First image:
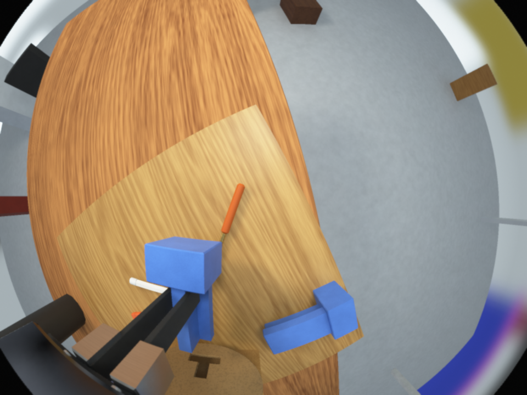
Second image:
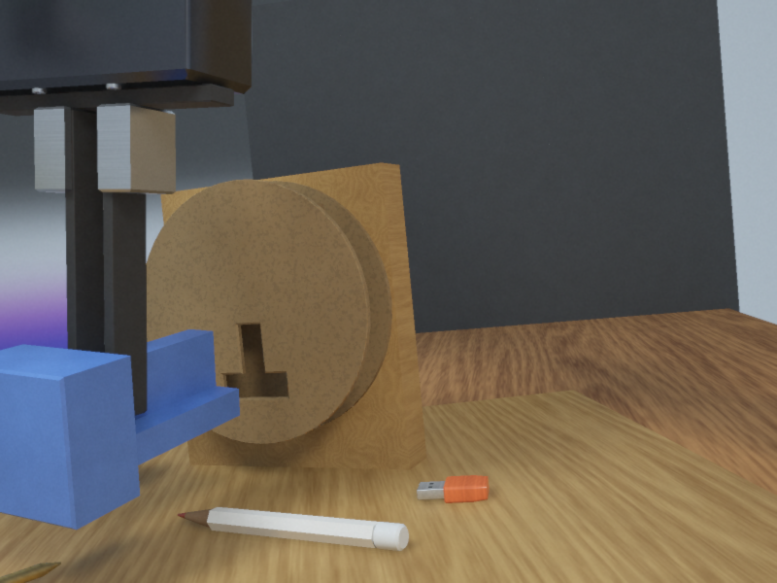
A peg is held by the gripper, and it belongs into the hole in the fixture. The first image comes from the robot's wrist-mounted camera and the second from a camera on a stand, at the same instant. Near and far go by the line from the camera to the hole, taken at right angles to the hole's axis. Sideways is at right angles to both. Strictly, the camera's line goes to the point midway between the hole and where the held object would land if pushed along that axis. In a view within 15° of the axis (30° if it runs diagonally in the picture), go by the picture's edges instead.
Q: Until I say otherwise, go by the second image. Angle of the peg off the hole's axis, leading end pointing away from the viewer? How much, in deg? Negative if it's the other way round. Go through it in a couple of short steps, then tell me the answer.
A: If it were straight, the peg would be seen about 37° from end-on
It's seen about 40° from end-on
Its tail end leans 40 - 37 = 3° away from the viewer, so its leading end points toward the viewer
Final answer: -3
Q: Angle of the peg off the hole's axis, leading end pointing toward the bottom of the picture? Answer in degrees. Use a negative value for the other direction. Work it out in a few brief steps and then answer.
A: Leading end at (204, 370)
50 mm back along its center line: (127, 400)
If it were straight, that would be at (128, 392)
The difference has a component of 7.4 px toward the bottom of the picture
At about 2.55 px/mm, that's 7.4 / 2.55 = 2.9 mm
Its tail end leans asin(2.9 / 50) = 3° that way, so its leading end points toward the top of the picture
Final answer: -3
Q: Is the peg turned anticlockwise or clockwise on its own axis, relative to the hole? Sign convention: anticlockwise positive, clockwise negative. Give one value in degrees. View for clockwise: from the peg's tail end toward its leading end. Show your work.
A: Across its leading end, its midline runs from (202, 331) to (207, 407)
Matched to the hole, that would run from (199, 331) to (210, 408)
So it's rolled about 7° clockwise
Final answer: -7
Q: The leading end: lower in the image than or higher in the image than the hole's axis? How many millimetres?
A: Higher, 2.3 mm
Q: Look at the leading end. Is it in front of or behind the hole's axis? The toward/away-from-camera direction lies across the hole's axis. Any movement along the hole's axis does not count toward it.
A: In front
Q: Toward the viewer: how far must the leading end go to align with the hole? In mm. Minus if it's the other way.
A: -5.6
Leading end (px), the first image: (192, 341)
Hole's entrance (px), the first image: (203, 365)
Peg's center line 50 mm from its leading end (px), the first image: (187, 301)
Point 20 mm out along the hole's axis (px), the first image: (200, 355)
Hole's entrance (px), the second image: (251, 361)
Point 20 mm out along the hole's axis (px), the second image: (228, 368)
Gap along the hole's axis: 45.2 mm
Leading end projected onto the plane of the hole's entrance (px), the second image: (259, 354)
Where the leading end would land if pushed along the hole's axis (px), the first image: (198, 367)
